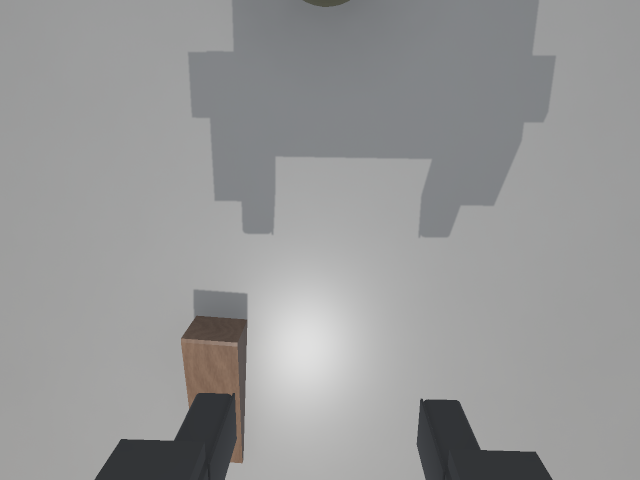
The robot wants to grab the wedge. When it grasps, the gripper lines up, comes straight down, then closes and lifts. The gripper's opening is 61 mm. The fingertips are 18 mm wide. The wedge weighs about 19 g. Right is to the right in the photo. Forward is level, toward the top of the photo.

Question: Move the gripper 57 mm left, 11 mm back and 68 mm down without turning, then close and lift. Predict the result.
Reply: It's held firmly, and lifts cleanly.

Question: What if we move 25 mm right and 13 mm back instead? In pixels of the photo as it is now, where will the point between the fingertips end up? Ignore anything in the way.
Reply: [399, 451]

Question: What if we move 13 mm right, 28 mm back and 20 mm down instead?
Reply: [360, 448]
